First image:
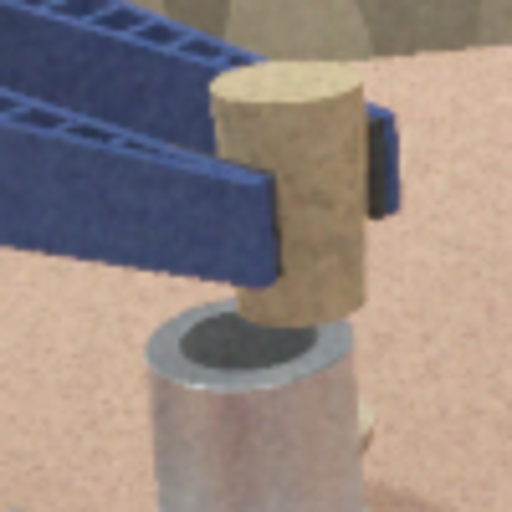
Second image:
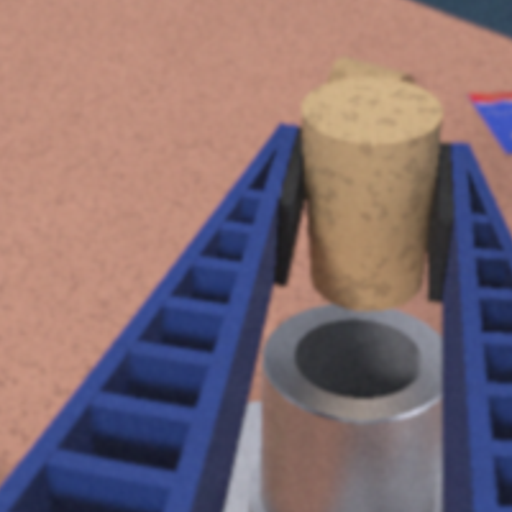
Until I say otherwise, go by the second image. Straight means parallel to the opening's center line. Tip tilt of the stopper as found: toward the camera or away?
As found, the tip is tilted 2° away from the camera.
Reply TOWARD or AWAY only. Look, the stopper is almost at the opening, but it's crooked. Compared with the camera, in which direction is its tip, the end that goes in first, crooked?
AWAY
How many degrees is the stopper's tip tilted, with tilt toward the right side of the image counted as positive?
2°
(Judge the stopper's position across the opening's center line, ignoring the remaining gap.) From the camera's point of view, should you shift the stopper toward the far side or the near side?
The near side
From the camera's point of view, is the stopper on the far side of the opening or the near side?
The far side
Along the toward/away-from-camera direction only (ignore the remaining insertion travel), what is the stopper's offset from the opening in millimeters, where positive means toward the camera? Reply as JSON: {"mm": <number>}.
{"mm": -10.6}
